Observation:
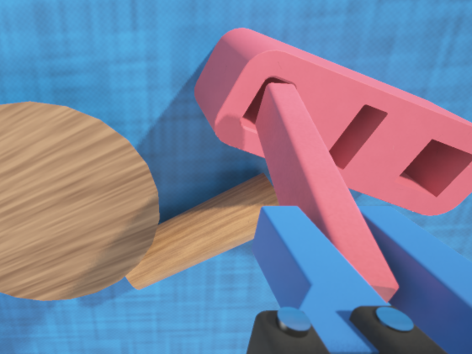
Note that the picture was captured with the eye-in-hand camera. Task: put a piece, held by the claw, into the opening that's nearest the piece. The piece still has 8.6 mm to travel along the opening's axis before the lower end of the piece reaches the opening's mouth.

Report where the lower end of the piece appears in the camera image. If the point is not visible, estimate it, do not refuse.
(273, 105)

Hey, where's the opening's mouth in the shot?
(267, 106)

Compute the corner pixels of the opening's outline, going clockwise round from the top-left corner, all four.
(268, 75), (297, 86), (265, 134), (238, 124)

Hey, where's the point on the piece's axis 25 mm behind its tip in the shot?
(289, 145)

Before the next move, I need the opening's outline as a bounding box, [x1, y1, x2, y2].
[238, 75, 297, 134]

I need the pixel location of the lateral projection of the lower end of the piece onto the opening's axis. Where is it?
(275, 114)

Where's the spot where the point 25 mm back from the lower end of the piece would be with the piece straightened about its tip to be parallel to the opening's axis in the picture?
(303, 135)

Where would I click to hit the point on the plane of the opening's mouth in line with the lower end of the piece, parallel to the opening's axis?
(265, 97)

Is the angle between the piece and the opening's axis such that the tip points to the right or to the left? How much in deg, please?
8° right

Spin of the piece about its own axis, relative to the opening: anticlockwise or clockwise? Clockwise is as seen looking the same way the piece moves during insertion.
anticlockwise

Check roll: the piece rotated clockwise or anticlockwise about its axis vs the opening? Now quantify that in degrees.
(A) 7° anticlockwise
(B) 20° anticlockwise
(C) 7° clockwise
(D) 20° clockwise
B

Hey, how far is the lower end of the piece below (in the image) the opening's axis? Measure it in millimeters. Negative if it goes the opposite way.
-3.4

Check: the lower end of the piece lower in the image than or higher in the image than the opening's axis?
higher

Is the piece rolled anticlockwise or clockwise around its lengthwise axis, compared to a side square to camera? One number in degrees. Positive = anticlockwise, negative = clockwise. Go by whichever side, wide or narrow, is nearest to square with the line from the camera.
-31

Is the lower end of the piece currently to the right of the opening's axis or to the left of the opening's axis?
left

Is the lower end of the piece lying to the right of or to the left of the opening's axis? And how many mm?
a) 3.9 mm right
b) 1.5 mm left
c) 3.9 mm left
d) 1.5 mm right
b

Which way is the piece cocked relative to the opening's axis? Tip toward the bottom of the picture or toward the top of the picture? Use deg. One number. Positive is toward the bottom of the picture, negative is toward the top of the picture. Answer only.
-9

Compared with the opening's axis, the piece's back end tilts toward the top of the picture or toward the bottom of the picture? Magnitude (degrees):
9° down

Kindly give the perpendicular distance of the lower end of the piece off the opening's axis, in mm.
3.7

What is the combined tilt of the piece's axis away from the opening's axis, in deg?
11
